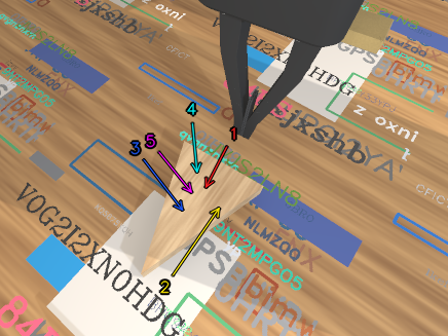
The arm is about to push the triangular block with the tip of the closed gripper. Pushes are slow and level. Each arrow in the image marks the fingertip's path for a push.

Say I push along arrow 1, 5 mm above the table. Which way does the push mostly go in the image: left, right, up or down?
down

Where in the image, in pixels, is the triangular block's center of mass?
(198, 199)

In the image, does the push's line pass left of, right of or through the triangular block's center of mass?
Through it

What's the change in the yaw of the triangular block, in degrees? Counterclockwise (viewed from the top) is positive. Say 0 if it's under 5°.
0
